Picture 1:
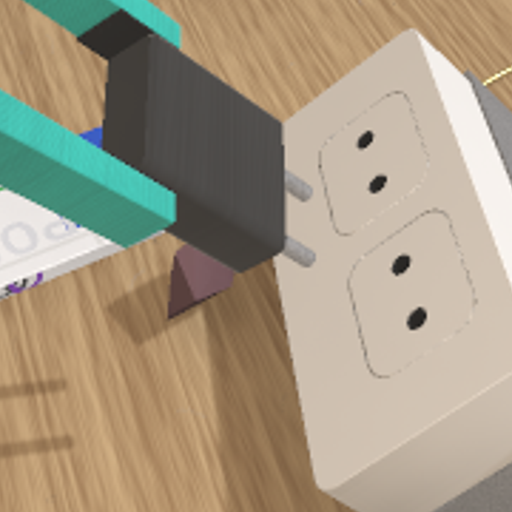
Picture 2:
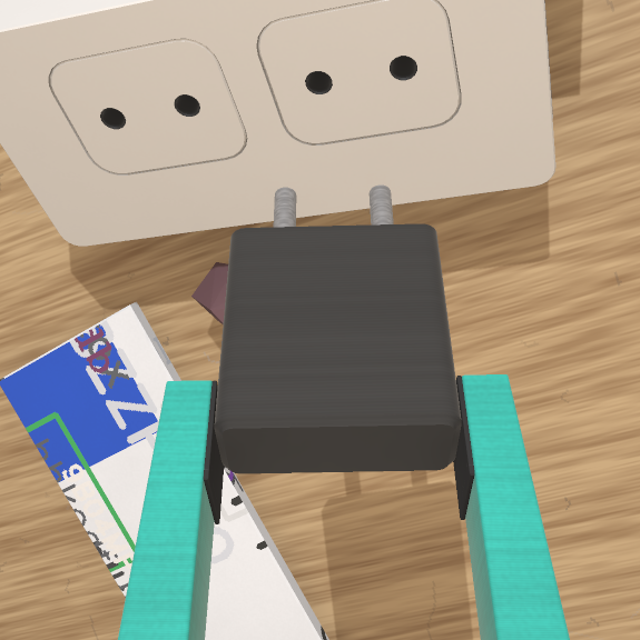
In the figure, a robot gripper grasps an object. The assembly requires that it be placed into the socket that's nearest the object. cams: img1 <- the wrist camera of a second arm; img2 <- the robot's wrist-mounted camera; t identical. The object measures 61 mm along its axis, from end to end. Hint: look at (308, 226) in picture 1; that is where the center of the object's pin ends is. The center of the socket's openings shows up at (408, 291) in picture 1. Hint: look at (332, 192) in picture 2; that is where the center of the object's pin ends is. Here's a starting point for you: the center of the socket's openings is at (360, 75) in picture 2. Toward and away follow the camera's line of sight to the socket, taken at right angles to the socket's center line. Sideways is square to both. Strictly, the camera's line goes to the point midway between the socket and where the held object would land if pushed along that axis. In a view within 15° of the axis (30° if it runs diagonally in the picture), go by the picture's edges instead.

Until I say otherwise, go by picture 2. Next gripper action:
Tilt the object's tail end 6° left, pivoting on its leading end. Roll it 13° counterclockwise, as seen from its tail end. Shift the object 2.9 mm right and 6.6 mm towards the camera. Then push it straight in.

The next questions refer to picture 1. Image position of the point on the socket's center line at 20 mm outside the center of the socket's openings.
(359, 252)

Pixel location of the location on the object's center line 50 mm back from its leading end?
(160, 132)

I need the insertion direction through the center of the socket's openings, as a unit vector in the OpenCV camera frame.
[0.62, 0.53, 0.58]

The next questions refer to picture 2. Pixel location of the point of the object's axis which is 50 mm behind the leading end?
(336, 394)

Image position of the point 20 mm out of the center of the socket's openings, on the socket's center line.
(354, 131)

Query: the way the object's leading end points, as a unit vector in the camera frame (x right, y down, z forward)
[-0.01, -0.77, 0.64]

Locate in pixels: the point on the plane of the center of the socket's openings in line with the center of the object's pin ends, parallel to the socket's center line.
(344, 99)

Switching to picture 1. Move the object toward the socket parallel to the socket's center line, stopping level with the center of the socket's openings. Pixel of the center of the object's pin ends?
(388, 288)

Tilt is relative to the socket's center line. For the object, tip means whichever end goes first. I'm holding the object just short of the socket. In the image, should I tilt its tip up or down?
Down

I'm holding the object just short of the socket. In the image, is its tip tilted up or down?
Up
